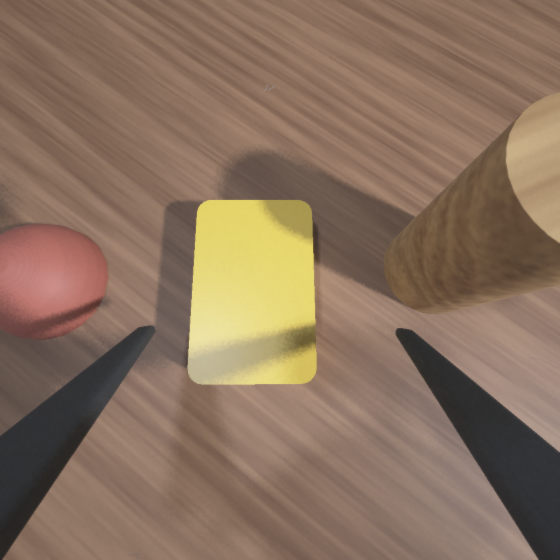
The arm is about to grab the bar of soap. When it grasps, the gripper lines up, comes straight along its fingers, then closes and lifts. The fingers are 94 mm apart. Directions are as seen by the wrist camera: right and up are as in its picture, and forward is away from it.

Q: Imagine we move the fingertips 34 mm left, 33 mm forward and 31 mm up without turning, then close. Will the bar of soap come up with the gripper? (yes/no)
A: no

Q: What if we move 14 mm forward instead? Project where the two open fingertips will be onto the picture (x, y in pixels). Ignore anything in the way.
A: (168, 324) and (383, 326)
